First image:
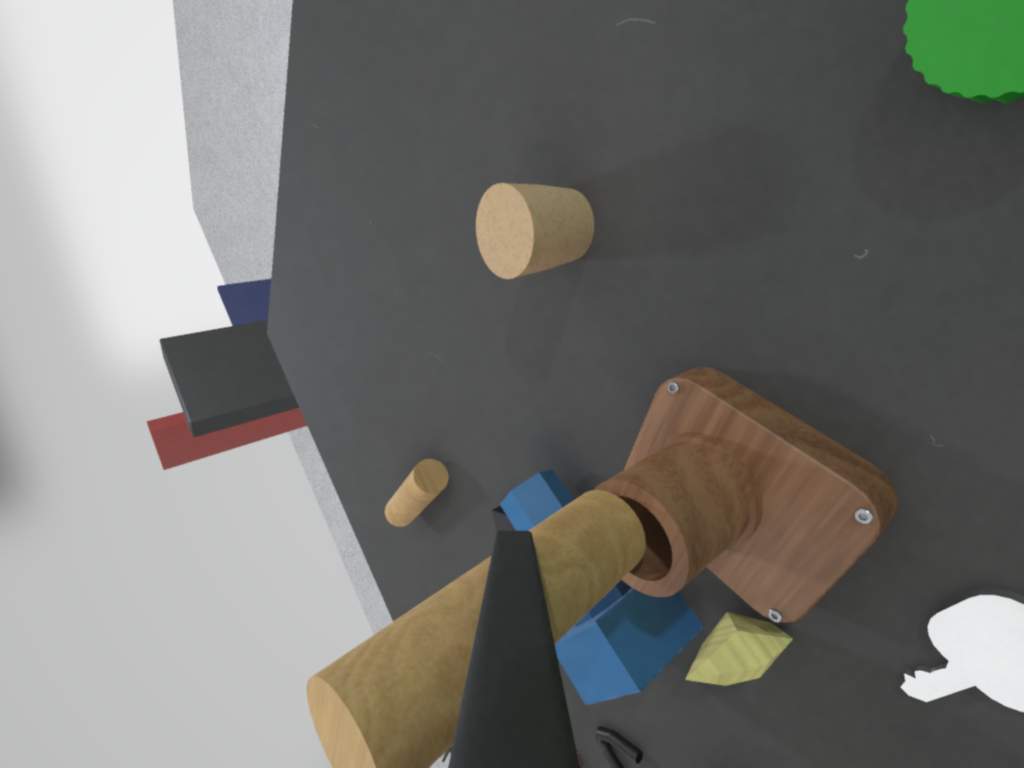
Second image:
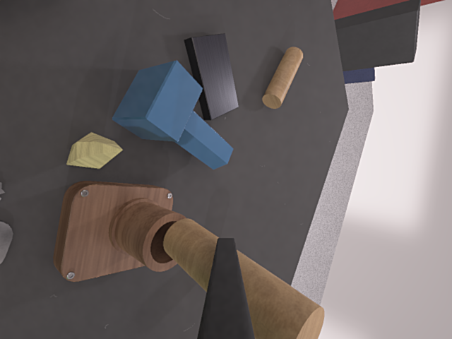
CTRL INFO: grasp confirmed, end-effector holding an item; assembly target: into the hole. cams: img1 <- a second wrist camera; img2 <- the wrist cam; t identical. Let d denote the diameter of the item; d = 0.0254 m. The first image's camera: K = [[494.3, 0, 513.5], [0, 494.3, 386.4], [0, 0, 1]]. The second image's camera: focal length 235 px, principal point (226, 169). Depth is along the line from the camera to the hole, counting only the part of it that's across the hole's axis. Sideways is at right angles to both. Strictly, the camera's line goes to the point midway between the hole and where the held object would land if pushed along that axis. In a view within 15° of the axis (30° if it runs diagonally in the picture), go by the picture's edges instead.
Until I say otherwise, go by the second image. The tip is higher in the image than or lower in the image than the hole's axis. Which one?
higher
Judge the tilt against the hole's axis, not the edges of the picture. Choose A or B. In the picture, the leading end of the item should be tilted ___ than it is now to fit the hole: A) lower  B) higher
A
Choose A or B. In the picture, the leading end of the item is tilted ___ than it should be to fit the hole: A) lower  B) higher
B
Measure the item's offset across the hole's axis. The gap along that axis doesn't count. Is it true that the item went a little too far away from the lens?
Yes
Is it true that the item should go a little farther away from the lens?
No
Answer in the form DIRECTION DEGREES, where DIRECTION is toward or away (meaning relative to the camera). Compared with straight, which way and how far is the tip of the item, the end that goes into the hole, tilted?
away 3
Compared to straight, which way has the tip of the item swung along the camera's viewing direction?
Away from the camera
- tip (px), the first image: (607, 529)
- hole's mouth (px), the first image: (633, 538)
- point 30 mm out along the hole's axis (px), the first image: (561, 589)
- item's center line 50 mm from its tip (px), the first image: (492, 622)
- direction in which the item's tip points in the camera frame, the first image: [0.67, -0.23, 0.71]
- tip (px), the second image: (181, 237)
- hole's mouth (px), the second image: (169, 242)
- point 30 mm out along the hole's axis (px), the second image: (203, 259)
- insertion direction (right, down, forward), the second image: [-0.77, -0.12, 0.63]
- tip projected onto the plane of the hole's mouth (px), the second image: (179, 236)
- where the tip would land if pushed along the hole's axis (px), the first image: (612, 526)
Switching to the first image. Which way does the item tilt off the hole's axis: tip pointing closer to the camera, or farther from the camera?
farther
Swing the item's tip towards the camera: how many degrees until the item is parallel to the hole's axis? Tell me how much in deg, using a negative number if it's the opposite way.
9
